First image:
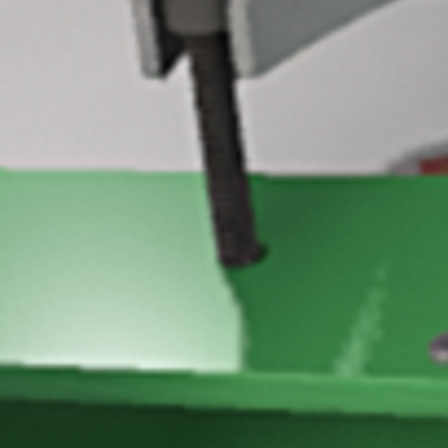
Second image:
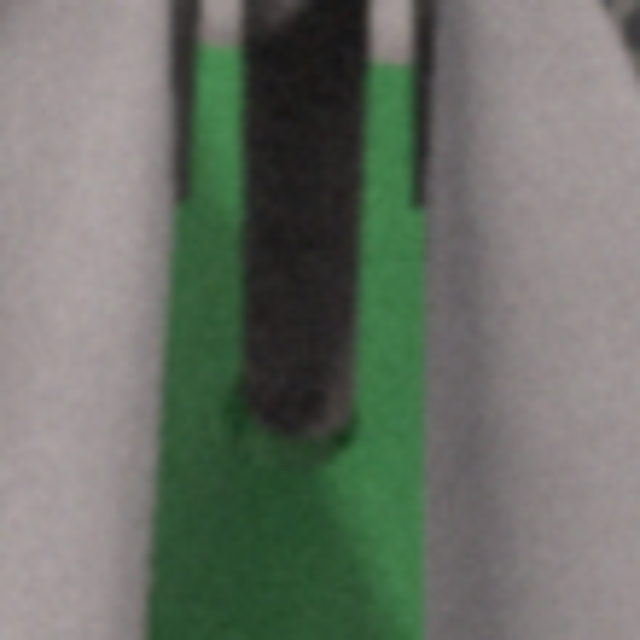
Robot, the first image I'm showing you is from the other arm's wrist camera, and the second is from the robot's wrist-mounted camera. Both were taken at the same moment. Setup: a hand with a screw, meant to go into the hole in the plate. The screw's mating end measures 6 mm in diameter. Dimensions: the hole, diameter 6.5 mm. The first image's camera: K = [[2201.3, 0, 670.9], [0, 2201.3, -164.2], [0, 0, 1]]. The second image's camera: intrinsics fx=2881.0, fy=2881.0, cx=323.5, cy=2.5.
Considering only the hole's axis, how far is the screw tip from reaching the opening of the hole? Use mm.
0.3 mm

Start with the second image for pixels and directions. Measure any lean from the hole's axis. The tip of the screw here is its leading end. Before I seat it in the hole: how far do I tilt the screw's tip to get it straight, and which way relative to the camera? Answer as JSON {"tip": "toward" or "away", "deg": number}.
{"tip": "toward", "deg": 2}

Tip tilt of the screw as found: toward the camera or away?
As found, the tip is tilted 2° away from the camera.

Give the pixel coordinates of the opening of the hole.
(291, 413)

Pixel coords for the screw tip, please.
(299, 395)

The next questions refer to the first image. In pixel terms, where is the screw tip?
(238, 256)

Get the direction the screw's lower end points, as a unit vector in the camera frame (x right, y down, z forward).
[0.06, 0.94, 0.34]

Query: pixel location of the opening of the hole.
(243, 254)

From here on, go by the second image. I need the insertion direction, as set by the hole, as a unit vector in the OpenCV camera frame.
[-0.05, 0.71, 0.70]

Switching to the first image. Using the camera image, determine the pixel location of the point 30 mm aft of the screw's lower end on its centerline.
(209, 53)

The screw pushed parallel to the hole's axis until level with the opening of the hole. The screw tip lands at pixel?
(238, 258)

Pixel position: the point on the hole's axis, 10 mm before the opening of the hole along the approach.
(230, 190)

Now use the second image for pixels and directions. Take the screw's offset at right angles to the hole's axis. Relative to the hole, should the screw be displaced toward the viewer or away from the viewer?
Toward the viewer

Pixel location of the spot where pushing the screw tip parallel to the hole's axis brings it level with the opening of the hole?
(298, 399)

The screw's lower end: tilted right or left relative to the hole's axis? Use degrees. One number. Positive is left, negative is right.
-2

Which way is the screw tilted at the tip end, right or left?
Right

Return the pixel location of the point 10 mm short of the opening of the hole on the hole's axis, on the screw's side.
(300, 287)

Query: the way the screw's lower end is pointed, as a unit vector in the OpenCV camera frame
[-0.02, 0.69, 0.73]
